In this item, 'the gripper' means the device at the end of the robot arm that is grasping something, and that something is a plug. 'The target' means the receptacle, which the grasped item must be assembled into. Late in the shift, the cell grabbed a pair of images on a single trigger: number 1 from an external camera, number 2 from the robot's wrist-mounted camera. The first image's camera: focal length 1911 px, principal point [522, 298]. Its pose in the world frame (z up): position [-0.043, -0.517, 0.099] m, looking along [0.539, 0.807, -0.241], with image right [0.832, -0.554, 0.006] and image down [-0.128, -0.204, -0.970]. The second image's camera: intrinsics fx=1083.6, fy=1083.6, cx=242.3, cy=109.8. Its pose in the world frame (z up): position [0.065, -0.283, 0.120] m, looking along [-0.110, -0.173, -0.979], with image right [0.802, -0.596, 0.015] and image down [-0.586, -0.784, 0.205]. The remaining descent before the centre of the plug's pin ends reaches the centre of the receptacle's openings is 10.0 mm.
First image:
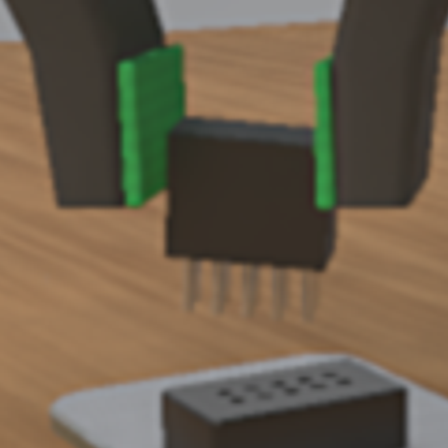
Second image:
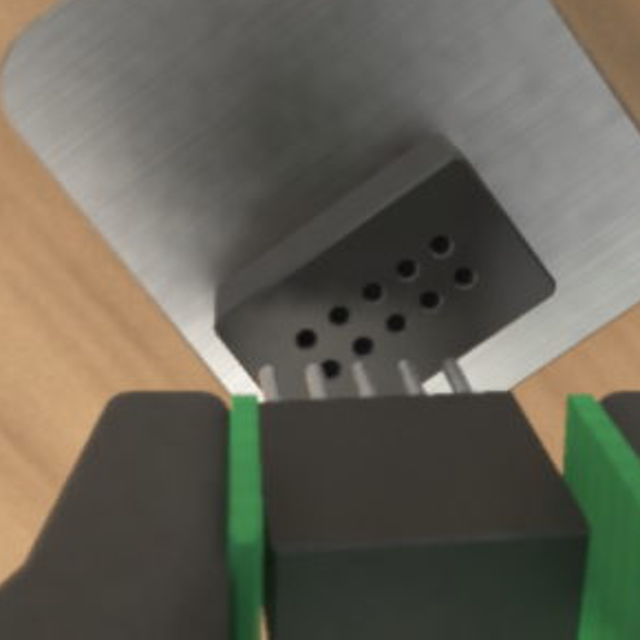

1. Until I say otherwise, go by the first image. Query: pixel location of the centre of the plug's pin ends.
[250, 310]
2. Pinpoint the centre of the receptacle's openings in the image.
[285, 387]
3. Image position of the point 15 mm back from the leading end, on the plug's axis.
[253, 187]
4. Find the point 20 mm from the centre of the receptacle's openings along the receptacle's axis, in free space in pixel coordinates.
[280, 223]
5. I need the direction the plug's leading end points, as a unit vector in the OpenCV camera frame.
[-0.08, 0.94, 0.34]
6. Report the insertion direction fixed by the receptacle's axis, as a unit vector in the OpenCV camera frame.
[-0.01, 0.97, 0.24]
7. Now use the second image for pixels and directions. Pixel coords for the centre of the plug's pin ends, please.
[358, 389]
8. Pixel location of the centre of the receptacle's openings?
[385, 309]
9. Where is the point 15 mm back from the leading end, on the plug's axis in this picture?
[403, 519]
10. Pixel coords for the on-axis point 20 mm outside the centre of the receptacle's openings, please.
[428, 423]
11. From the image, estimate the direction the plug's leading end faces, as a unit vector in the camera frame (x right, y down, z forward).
[-0.09, -0.30, 0.95]
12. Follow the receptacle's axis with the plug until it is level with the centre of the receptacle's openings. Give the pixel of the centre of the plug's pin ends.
[344, 336]
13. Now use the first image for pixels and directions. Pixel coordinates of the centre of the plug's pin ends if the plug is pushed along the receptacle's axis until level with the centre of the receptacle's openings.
[252, 392]
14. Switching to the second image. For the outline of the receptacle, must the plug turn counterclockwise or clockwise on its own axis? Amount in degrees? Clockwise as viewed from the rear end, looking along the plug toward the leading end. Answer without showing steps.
37° counterclockwise
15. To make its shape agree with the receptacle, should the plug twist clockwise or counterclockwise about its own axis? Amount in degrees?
37° counterclockwise
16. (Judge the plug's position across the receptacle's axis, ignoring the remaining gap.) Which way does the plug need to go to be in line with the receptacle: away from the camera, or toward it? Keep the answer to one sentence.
It needs to go toward the camera.
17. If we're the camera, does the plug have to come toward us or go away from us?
toward us
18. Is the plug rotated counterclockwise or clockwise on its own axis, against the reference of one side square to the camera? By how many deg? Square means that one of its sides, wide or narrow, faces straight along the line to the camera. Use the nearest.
19° clockwise
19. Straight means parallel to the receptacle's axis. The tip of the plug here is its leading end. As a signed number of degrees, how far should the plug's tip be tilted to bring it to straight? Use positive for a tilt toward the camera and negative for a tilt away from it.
-7°
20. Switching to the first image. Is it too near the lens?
Yes
